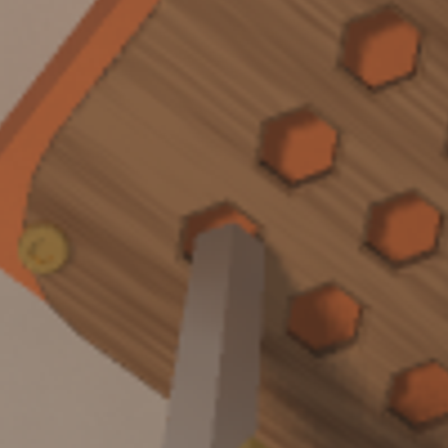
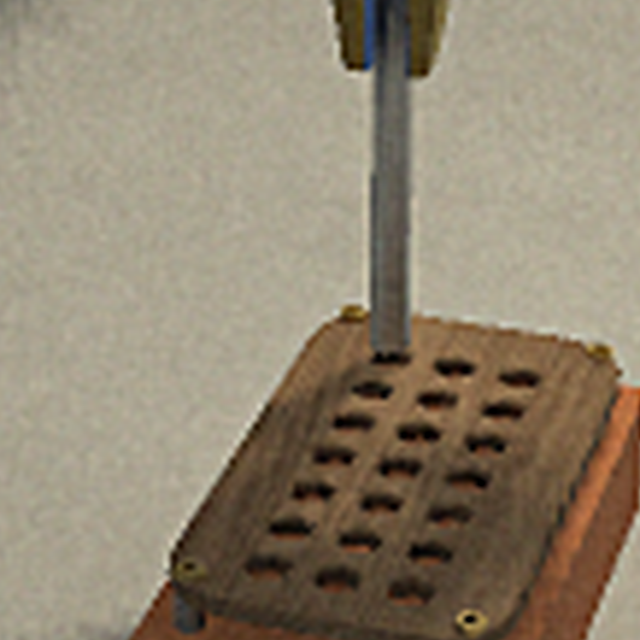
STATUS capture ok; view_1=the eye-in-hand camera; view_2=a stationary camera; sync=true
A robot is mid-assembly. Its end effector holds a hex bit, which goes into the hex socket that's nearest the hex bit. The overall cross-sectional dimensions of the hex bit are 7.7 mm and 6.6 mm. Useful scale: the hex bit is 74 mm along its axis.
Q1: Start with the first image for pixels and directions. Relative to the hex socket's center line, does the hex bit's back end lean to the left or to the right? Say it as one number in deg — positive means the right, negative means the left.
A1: -2.8
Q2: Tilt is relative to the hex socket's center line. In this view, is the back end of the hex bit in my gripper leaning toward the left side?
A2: Yes
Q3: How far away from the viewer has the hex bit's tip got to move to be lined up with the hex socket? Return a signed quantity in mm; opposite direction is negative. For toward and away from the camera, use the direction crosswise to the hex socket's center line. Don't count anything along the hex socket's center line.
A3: -0.5
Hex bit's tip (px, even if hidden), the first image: (227, 257)
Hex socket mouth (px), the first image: (220, 245)
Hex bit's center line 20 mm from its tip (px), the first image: (219, 333)
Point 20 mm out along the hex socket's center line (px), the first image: (223, 320)
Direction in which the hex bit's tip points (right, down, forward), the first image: [0.08, -0.40, 0.91]
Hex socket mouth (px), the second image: (390, 356)
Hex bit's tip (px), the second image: (389, 348)
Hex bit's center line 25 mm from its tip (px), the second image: (391, 220)
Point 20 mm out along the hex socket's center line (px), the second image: (393, 257)
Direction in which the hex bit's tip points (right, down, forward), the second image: [0.02, 0.95, 0.30]
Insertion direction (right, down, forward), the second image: [0.01, 0.94, 0.34]
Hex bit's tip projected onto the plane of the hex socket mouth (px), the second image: (389, 358)
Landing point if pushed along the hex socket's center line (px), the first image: (227, 250)
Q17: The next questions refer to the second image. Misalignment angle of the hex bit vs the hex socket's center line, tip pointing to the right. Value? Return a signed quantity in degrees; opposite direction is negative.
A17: 1.0
